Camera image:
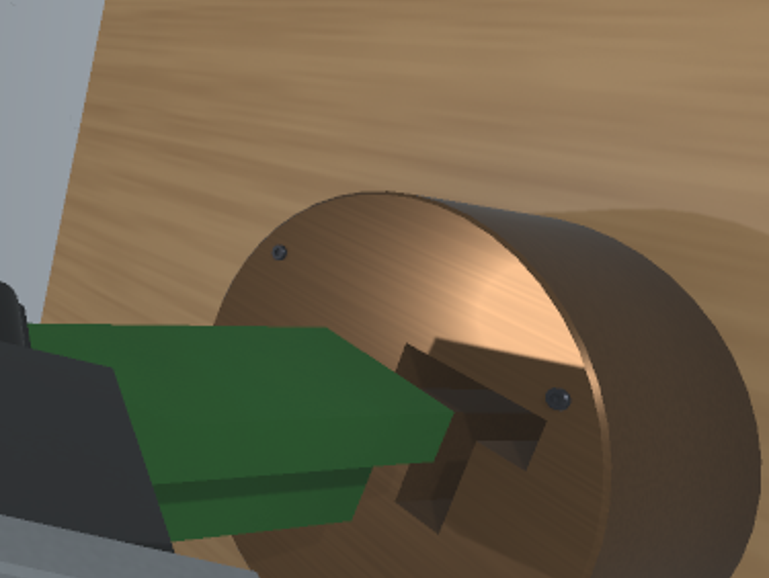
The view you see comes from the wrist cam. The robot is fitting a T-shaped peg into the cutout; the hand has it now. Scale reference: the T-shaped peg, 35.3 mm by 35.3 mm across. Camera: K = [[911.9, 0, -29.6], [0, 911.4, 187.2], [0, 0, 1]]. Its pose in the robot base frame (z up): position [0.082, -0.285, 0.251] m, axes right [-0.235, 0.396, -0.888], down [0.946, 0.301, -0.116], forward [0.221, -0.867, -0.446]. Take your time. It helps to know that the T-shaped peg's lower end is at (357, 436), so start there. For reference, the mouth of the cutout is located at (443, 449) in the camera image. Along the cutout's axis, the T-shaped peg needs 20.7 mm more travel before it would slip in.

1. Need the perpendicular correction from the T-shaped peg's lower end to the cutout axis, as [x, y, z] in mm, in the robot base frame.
[-0.2, 6.0, 0.0]
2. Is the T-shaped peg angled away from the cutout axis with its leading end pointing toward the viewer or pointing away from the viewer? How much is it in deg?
Toward, 1°
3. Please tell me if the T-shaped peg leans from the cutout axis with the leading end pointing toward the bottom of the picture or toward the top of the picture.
Up
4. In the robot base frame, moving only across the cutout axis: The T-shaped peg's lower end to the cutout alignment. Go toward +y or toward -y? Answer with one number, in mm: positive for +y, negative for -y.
6.0
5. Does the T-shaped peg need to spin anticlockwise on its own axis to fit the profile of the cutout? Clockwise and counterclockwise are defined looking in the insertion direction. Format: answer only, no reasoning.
Yes
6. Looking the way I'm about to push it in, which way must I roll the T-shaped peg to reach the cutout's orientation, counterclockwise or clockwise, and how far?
Counterclockwise, 3°.
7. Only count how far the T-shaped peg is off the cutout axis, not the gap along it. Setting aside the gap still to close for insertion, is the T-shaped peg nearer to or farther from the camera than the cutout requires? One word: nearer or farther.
farther
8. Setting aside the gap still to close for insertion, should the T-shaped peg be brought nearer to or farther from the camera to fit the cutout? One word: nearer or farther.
nearer
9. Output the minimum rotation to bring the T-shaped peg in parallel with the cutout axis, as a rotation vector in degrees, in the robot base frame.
[0, -2, 0]
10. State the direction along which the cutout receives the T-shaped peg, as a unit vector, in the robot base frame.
[0.00, 0.00, -1.00]
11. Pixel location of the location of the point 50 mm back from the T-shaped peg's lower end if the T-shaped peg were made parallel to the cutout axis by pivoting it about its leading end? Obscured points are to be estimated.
(180, 438)
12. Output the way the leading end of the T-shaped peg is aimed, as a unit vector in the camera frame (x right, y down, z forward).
[0.90, 0.08, 0.44]
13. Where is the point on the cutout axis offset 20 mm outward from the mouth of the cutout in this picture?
(382, 450)
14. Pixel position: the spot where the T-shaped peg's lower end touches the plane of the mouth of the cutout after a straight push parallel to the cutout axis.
(420, 436)
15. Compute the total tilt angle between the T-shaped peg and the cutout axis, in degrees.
2°
